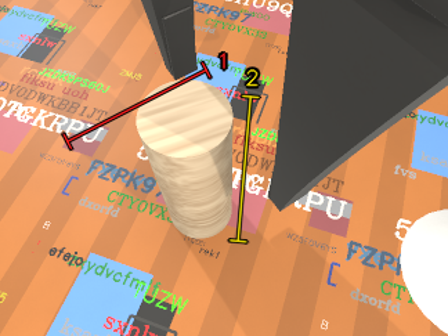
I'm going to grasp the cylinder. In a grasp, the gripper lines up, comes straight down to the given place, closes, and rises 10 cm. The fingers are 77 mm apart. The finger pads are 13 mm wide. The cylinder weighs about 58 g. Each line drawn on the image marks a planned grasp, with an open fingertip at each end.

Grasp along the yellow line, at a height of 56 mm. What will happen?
A finger catches its edge, and pushes it aside.
